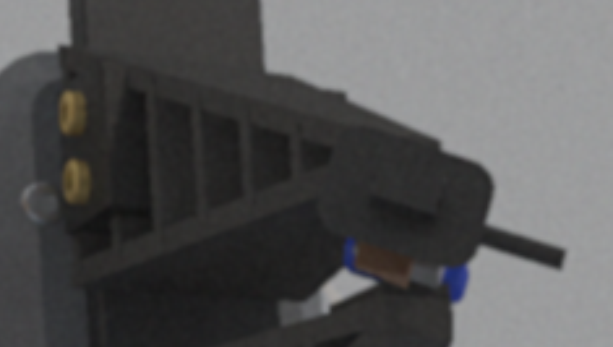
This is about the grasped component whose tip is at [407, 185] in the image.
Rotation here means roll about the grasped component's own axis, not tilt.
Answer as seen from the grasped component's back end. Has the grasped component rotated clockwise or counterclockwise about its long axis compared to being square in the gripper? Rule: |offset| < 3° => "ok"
counterclockwise
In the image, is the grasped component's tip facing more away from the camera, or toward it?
toward
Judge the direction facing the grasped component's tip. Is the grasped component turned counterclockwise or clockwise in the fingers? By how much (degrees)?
clockwise, 18°
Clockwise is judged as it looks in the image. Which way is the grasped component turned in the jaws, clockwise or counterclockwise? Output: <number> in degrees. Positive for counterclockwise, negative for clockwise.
-18
